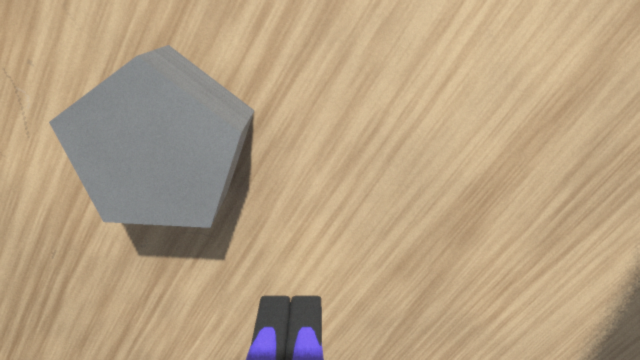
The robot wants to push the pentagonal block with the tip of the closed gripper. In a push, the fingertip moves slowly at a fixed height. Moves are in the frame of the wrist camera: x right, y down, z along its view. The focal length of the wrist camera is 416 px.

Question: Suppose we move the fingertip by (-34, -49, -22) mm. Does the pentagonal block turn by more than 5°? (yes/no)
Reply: no

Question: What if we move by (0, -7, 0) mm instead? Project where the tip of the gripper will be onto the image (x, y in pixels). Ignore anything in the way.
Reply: (291, 288)

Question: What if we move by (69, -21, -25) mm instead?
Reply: (561, 255)
